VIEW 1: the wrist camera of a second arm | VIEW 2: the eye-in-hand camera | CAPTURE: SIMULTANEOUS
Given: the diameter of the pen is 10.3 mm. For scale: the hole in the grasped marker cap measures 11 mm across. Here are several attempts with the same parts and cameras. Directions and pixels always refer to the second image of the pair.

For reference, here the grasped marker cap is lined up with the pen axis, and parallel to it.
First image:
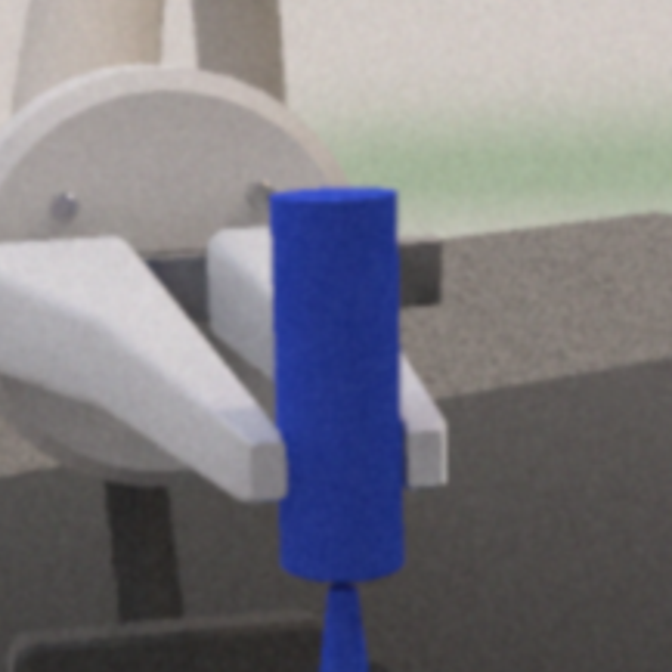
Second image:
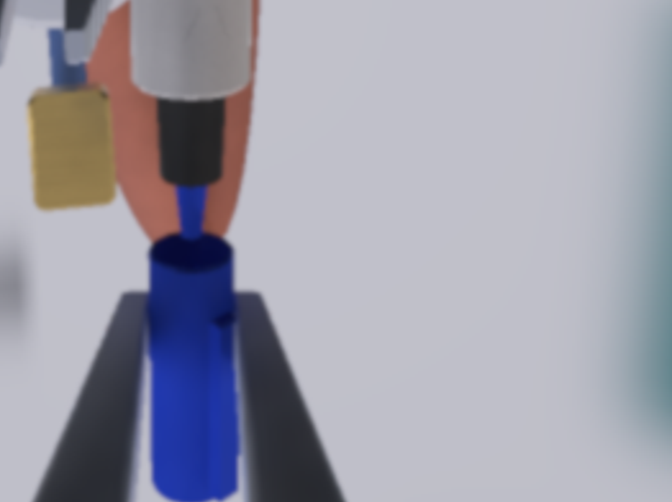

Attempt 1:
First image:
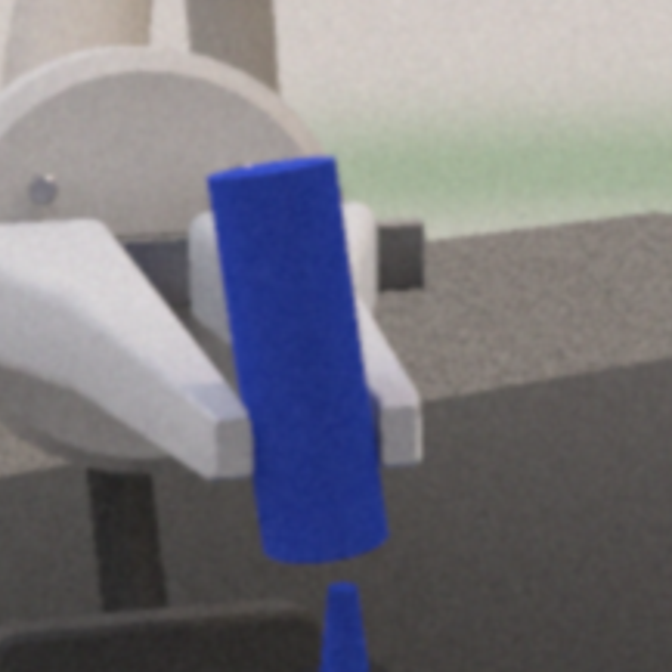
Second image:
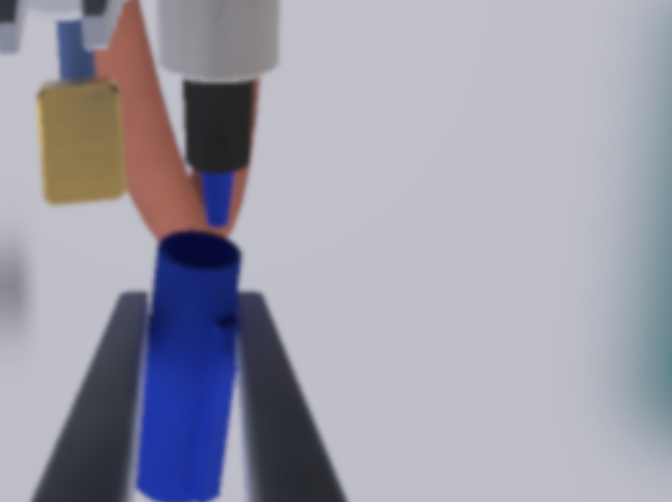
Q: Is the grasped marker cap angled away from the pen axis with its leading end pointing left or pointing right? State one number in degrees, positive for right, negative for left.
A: +6

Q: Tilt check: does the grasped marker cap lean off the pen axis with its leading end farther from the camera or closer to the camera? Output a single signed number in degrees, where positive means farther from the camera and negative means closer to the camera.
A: +2
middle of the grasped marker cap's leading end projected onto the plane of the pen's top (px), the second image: (200, 211)

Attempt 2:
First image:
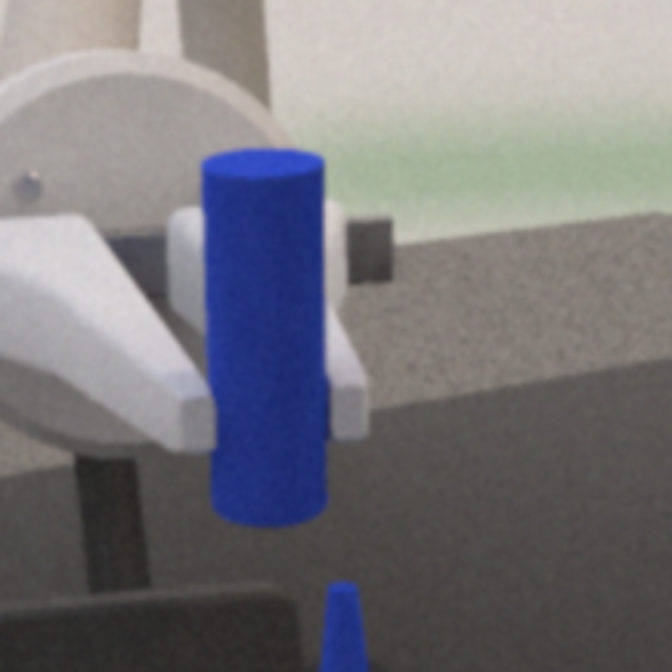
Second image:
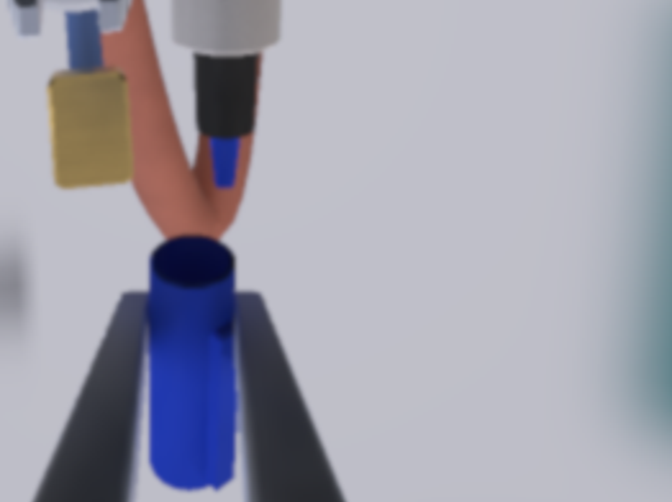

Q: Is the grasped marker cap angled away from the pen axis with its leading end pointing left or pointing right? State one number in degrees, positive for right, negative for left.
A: +1

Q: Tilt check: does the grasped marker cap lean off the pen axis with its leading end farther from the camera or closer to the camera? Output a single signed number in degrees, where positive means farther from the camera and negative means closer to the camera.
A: -9
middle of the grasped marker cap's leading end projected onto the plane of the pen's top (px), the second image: (192, 222)

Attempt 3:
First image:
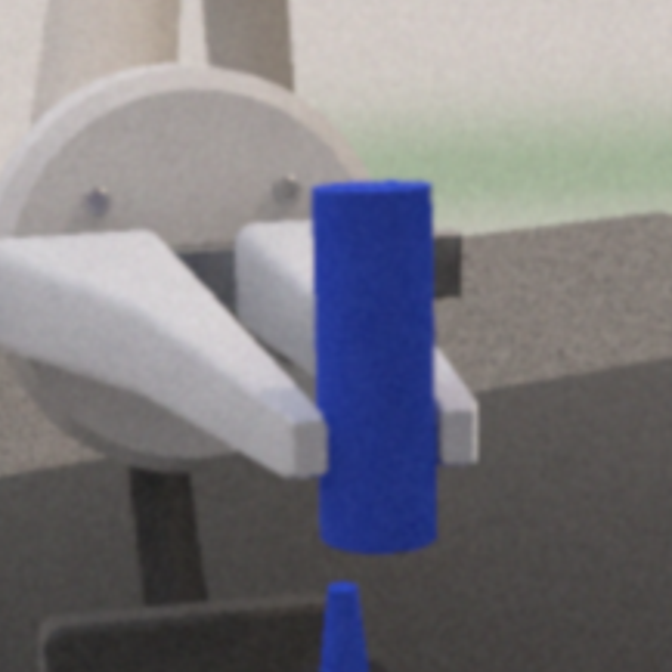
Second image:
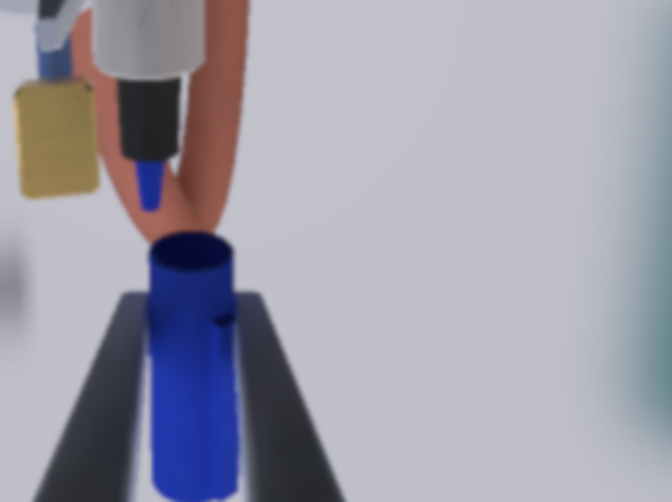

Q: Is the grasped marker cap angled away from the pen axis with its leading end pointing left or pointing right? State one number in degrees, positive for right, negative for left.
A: 0

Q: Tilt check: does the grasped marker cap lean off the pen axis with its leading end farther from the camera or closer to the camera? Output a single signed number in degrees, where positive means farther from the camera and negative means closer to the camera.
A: 0
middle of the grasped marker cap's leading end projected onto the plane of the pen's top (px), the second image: (191, 236)

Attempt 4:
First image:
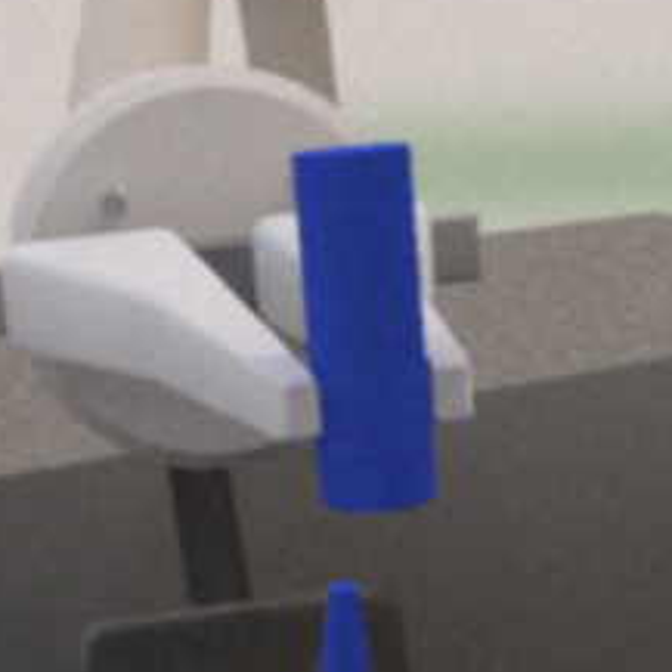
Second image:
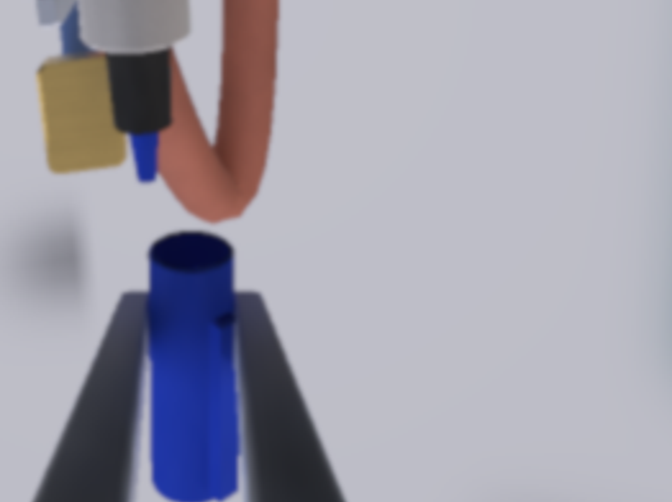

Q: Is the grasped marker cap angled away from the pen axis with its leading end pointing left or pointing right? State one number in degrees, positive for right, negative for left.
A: +3

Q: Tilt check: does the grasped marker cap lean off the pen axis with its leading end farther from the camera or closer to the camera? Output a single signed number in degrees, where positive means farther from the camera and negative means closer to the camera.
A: +2
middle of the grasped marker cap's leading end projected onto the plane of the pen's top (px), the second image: (189, 213)
